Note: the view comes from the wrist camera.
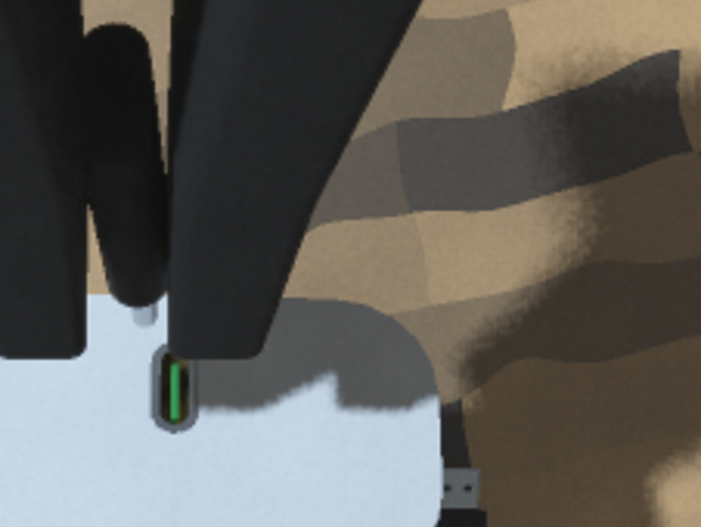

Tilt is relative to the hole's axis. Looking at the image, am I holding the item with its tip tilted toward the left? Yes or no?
No
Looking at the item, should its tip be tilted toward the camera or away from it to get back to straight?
toward
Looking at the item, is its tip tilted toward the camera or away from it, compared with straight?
away
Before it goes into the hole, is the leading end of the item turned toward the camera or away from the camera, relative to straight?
away
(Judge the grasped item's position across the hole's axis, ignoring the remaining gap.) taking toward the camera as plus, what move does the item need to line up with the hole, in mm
+1.5 mm
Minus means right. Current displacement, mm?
3.5 mm
